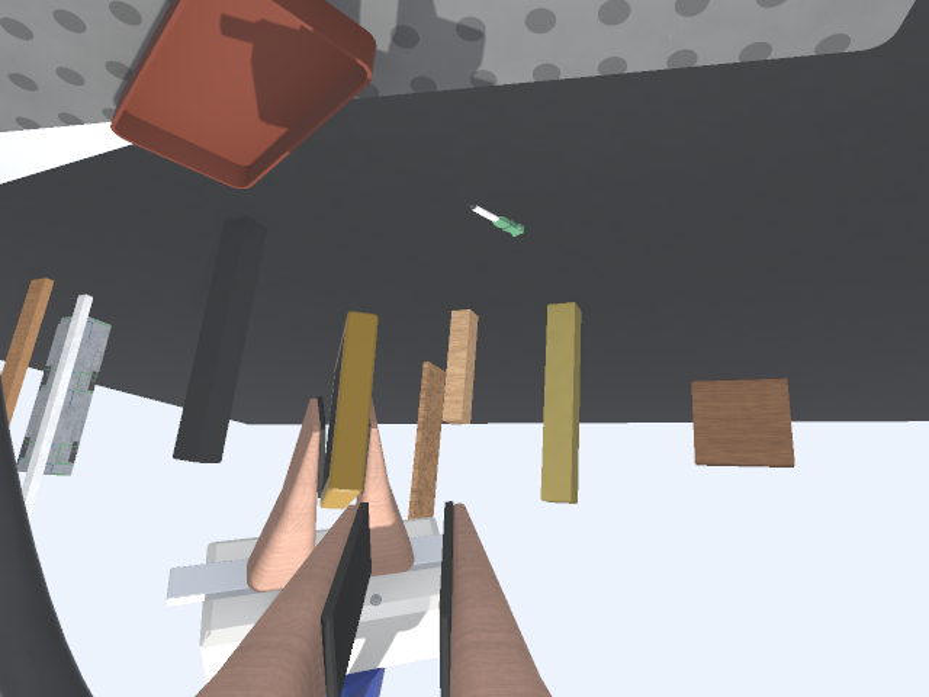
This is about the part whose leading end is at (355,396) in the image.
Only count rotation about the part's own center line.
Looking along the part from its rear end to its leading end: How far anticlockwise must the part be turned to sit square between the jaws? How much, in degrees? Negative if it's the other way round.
-9
